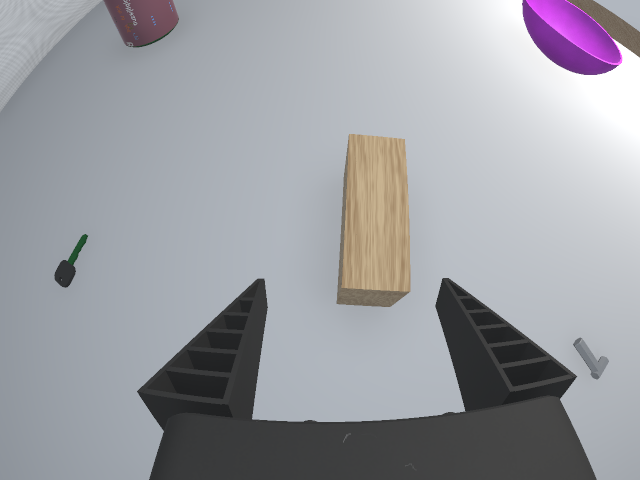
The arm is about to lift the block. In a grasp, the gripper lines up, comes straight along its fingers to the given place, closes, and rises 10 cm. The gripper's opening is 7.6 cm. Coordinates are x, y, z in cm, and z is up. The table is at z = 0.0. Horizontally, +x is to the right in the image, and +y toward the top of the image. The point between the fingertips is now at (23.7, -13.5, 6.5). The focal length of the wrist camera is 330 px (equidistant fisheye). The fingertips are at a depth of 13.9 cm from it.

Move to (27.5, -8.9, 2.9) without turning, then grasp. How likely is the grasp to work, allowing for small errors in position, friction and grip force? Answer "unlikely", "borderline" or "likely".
unlikely

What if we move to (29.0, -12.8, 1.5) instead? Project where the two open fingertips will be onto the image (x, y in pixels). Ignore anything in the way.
(371, 297) and (487, 293)

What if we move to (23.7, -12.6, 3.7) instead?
(275, 285) and (419, 285)

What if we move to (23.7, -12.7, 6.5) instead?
(267, 274) and (437, 274)

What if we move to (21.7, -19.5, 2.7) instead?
(239, 414) and (383, 416)
